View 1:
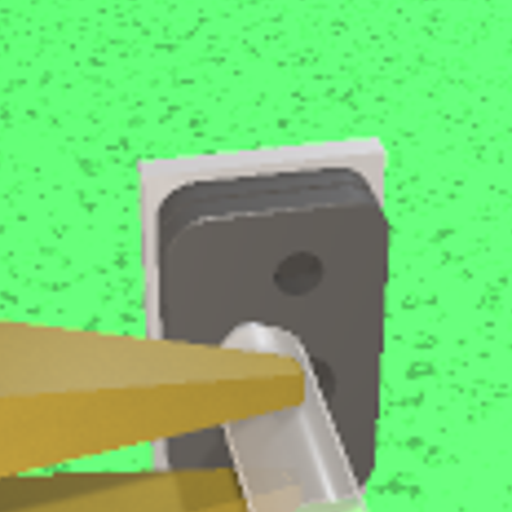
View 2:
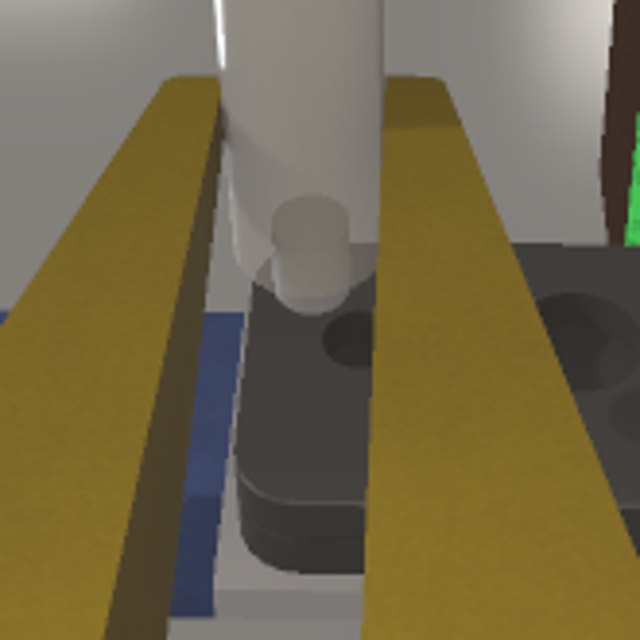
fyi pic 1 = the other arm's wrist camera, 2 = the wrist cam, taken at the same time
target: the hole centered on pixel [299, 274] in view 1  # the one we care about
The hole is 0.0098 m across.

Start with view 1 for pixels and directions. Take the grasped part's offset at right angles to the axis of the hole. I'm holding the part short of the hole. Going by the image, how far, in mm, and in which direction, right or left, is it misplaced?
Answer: 13.1 mm, left
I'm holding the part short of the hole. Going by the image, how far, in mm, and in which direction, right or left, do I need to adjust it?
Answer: 13.1 mm, right
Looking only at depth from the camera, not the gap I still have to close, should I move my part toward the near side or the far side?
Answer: Toward the far side.
